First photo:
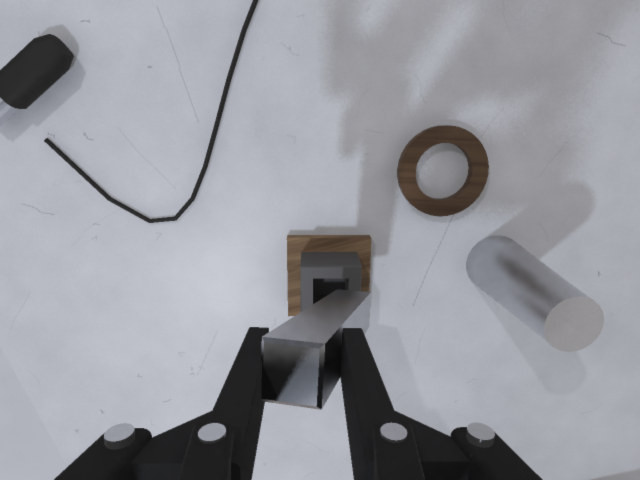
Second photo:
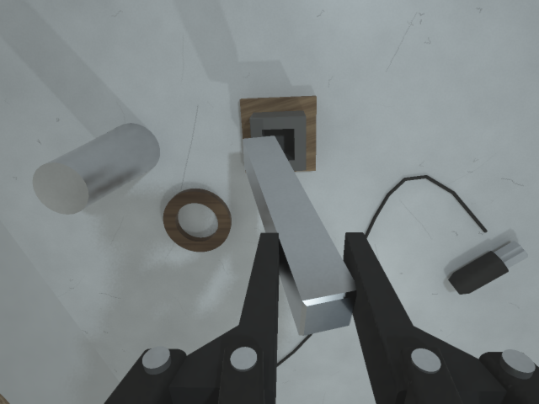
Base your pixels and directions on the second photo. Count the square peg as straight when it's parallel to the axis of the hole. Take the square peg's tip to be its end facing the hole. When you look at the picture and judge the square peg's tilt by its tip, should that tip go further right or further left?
The tip should go further right.
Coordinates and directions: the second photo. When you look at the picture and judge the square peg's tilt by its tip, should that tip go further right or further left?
The tip should go further right.
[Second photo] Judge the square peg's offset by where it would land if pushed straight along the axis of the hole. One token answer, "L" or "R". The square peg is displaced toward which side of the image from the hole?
L
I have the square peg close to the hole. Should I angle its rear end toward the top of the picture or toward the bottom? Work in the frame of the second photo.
Top
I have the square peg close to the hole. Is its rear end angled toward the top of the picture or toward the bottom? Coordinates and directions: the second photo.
Bottom
